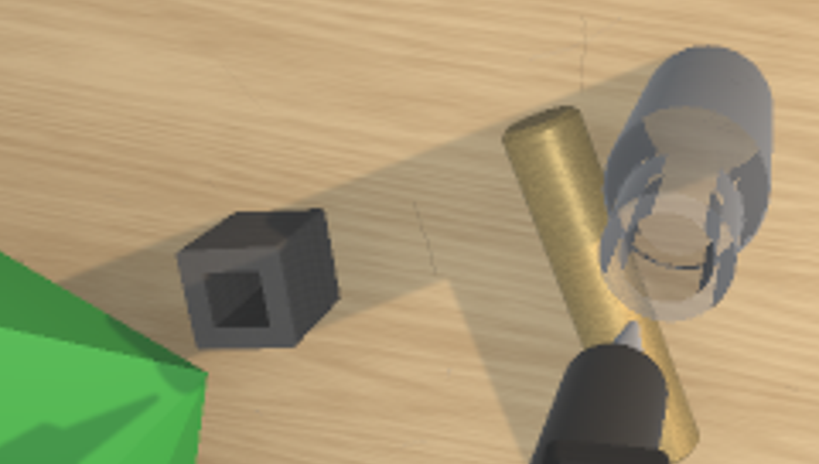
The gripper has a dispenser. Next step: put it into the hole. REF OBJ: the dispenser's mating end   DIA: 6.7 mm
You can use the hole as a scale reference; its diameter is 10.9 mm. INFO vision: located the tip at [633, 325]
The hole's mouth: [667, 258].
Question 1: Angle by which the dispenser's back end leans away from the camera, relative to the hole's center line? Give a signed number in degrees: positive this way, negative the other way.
0

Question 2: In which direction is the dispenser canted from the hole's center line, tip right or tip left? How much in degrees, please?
Left, 1 degree

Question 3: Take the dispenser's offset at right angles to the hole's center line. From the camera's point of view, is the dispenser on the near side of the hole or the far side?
The far side.
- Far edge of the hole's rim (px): [654, 300]
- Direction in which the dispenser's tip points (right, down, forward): [0.11, -0.31, 0.95]
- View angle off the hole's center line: 22 degrees
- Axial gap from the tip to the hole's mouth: 2 mm
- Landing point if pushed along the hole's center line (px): [635, 318]
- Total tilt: 1 degree
